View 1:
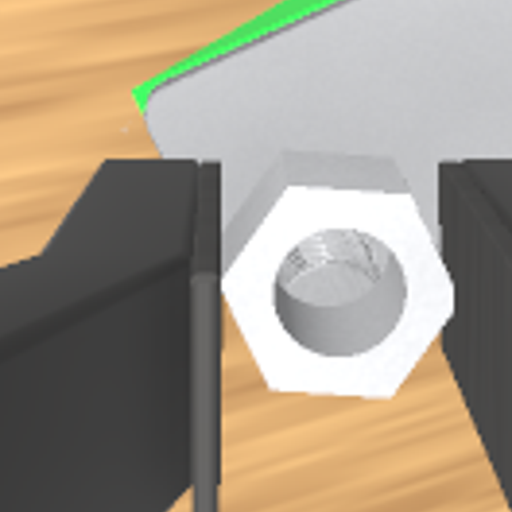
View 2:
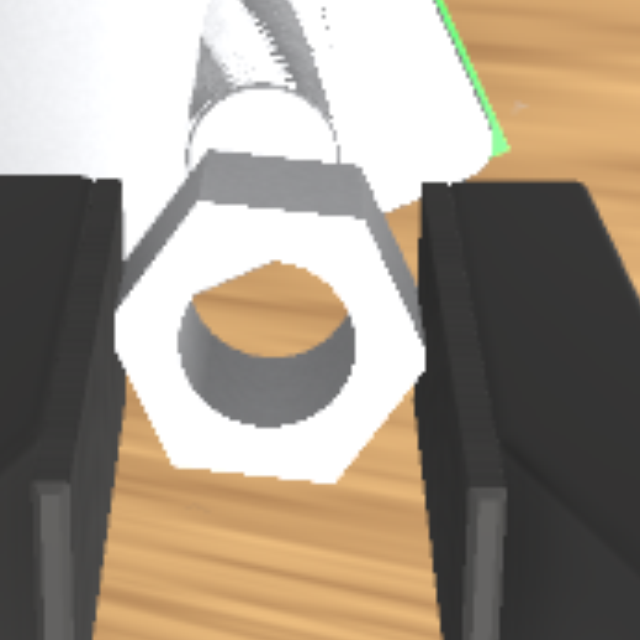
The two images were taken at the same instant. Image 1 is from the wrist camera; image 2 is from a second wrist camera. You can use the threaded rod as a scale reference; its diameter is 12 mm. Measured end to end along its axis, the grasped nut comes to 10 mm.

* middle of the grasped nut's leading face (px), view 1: [328, 247]
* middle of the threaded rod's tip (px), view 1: [333, 318]
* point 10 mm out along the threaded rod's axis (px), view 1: [341, 367]
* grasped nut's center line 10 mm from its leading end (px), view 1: [339, 292]
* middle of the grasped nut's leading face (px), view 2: [271, 279]
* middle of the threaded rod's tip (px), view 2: [263, 160]
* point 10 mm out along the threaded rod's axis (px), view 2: [261, 213]
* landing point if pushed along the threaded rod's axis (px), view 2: [271, 267]
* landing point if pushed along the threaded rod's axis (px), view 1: [326, 238]
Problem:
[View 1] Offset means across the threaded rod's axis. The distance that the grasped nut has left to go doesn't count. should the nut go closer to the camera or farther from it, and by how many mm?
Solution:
farther from the camera, 8.3 mm
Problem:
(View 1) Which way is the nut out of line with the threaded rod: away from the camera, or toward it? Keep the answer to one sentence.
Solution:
It is out of line toward the camera.
